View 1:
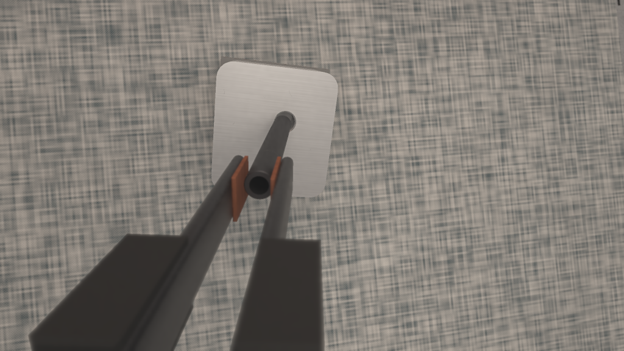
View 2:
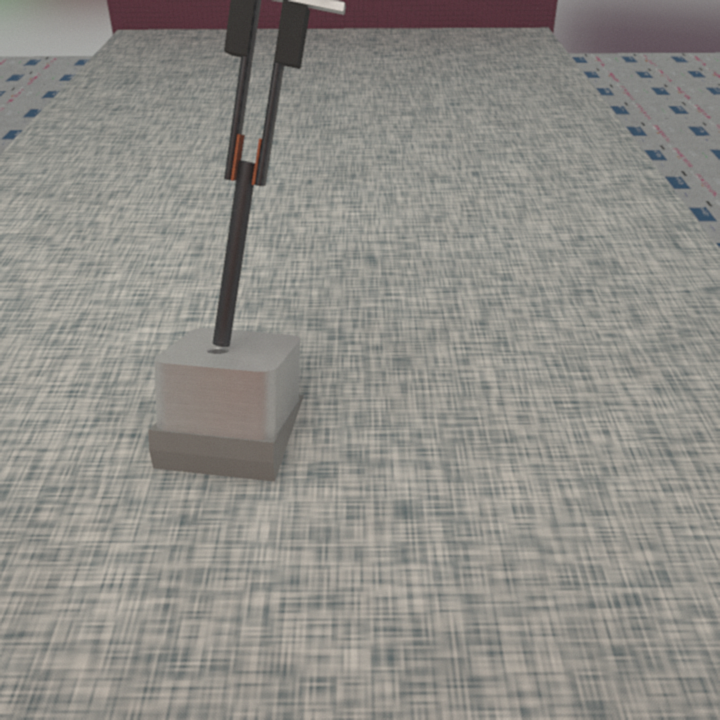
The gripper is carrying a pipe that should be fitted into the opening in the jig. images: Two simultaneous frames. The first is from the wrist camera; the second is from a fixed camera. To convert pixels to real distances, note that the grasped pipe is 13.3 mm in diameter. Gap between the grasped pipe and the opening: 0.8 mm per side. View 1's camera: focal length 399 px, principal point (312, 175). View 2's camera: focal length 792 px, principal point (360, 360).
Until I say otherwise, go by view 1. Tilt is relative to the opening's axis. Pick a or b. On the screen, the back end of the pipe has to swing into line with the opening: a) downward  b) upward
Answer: b
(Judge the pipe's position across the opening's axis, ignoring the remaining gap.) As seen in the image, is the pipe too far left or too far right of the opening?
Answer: Too far left
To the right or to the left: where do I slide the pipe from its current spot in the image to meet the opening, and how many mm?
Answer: To the right, 2.6 mm
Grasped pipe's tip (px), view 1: (282, 124)
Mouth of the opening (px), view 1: (285, 121)
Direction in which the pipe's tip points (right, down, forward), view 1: [0.00, -0.32, 0.95]
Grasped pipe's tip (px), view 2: (221, 344)
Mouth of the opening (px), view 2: (217, 350)
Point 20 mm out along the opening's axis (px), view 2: (217, 324)
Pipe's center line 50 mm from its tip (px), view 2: (230, 279)
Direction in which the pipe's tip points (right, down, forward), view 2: [-0.19, 0.94, 0.27]
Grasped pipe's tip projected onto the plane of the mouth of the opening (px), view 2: (221, 350)
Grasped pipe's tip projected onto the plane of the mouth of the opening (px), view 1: (281, 123)
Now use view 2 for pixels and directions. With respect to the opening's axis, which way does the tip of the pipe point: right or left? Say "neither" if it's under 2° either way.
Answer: Left
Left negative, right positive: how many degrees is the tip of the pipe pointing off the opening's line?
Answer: -8°
